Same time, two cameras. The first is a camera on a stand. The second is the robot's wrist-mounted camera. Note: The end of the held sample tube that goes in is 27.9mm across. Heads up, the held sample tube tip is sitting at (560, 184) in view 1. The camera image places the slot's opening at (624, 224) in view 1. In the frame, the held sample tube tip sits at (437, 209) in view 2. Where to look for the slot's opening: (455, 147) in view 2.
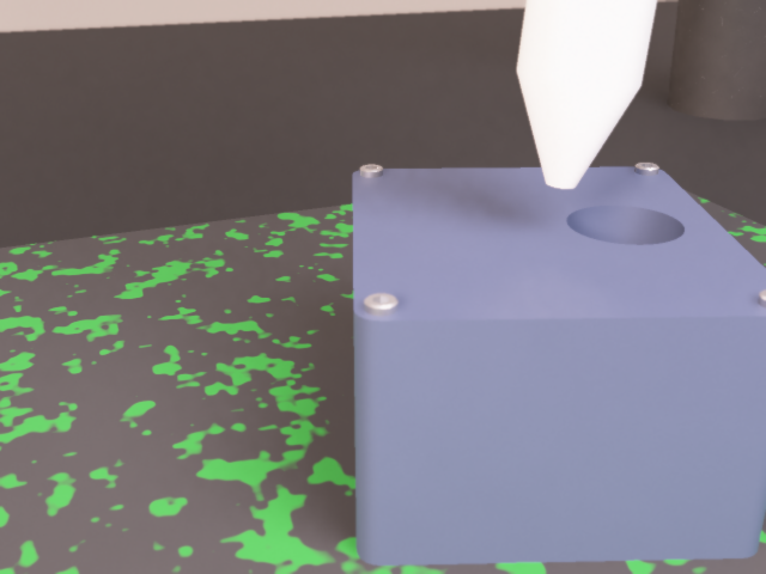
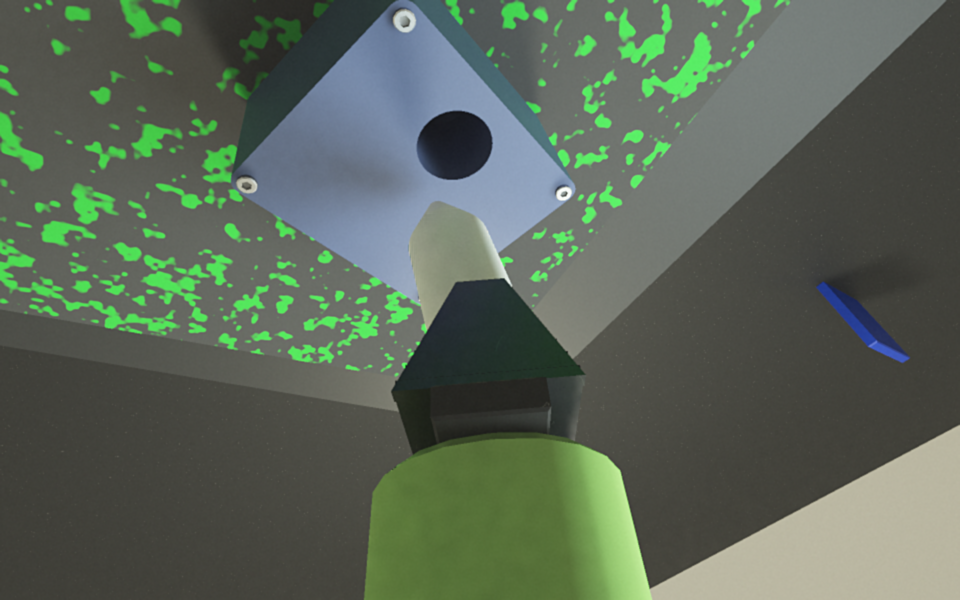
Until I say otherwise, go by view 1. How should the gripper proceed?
Tilt the held sample tube's rear end 4° left and 5° towards the camera, pivoting on its tip. Move the held sample tube 16.0 mm right and 12.0 mm away from the camera. Then push it straight in.
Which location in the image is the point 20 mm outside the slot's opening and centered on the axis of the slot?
(633, 145)
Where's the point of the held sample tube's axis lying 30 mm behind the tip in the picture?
(581, 55)
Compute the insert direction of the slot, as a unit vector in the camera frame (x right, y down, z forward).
[0.00, 0.92, 0.40]
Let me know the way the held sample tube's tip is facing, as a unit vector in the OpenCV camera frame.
[-0.10, 0.94, 0.33]
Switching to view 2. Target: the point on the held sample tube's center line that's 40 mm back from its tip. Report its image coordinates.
(457, 270)
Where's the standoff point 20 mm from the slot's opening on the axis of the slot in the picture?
(464, 177)
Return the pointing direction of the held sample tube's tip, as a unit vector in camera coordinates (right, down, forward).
[-0.24, -0.63, 0.74]
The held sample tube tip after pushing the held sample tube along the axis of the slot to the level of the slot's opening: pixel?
(432, 189)
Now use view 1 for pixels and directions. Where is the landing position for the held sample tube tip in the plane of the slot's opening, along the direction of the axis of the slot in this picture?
(556, 235)
